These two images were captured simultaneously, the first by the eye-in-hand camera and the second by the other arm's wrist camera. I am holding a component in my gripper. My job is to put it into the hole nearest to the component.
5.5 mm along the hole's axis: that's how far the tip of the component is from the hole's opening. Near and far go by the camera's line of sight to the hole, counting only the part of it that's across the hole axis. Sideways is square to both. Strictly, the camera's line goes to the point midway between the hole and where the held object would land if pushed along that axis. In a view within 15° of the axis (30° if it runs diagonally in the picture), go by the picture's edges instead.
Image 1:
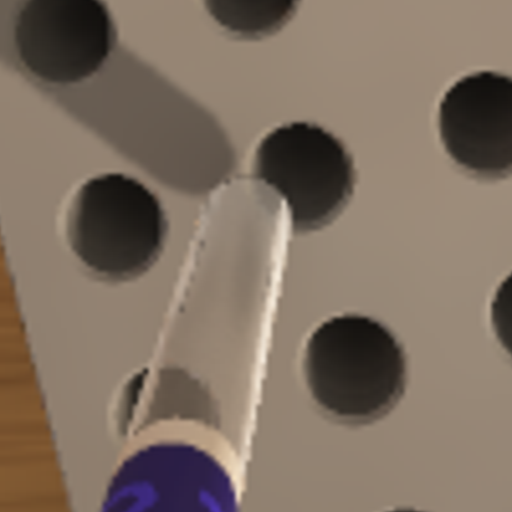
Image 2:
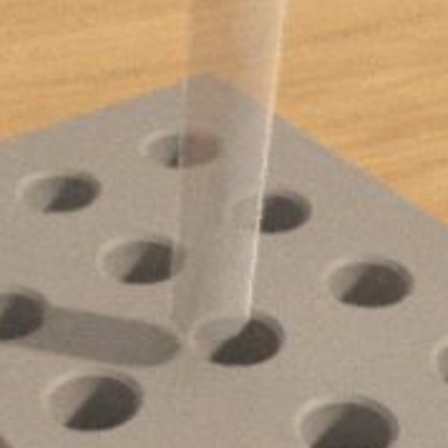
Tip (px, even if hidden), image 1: (246, 218)
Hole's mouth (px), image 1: (298, 175)
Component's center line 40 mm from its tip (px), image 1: (195, 413)
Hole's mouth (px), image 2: (236, 336)
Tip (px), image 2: (208, 319)
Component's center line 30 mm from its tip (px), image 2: (230, 76)
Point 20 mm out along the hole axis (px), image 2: (240, 187)
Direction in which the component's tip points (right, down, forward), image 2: [-0.07, 0.70, 0.72]
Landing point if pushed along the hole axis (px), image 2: (207, 357)
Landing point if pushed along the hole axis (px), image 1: (254, 201)

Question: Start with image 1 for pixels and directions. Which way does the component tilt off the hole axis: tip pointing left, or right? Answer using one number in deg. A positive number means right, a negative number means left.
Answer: -4

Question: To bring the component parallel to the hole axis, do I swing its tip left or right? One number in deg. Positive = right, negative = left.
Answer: 4

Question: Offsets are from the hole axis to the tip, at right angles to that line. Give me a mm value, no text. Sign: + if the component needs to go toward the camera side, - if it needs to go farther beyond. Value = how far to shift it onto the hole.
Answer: 4.3
